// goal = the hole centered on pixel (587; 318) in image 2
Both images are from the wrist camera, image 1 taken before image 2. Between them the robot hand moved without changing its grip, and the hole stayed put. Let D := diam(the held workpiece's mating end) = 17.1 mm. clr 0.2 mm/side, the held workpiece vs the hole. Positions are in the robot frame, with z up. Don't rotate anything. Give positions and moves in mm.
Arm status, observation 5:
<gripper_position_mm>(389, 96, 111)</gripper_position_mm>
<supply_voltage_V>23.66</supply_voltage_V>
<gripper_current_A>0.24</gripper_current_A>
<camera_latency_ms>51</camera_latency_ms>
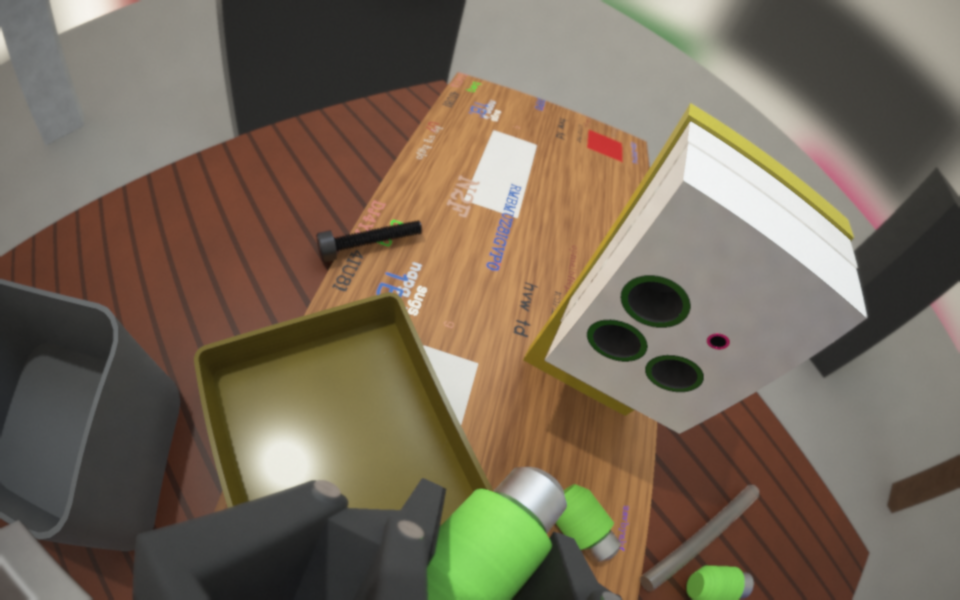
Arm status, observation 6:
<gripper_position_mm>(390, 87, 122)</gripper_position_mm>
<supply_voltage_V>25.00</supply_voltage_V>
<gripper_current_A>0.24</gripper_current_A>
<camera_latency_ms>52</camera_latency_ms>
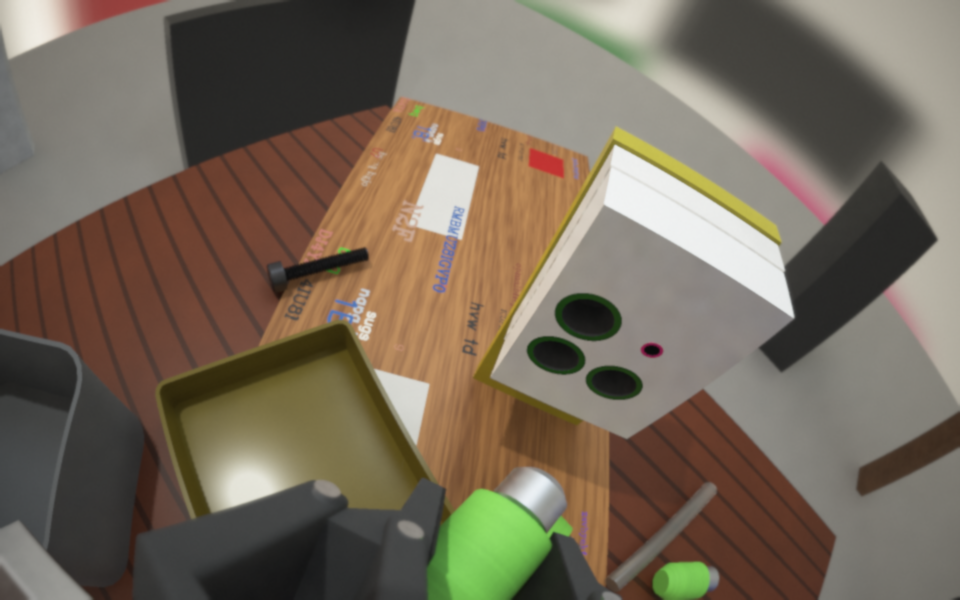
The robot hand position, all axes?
(390, 87, 122)
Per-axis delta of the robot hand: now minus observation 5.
(1, -9, 11)
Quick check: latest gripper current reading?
0.24 A
